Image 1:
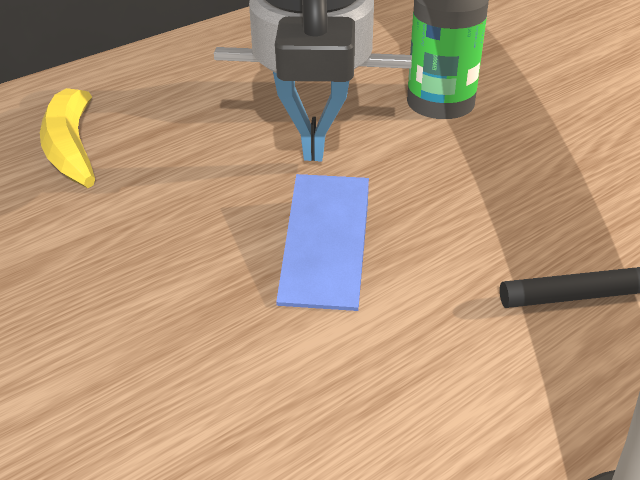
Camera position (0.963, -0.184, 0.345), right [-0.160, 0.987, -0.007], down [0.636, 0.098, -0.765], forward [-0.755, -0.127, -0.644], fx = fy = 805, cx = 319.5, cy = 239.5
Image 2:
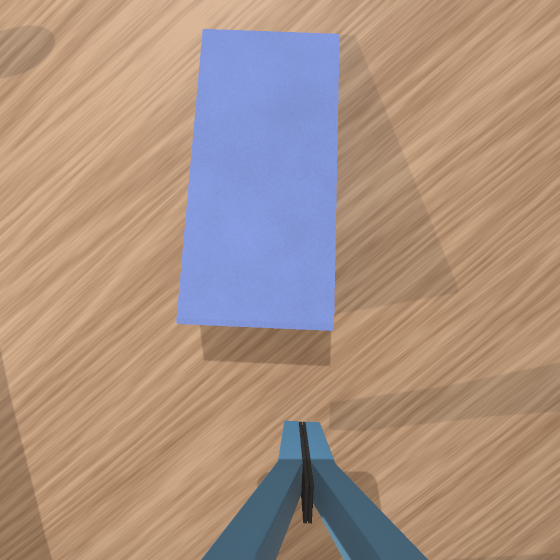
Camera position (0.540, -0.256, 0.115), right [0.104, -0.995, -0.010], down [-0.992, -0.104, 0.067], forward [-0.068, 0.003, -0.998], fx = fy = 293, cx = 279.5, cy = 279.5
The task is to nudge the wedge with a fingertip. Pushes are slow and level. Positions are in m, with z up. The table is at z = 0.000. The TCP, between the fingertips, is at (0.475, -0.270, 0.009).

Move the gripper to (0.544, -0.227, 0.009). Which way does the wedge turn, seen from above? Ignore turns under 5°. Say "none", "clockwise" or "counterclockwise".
clockwise

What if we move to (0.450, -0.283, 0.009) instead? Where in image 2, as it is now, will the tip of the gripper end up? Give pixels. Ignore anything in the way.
(328, 501)
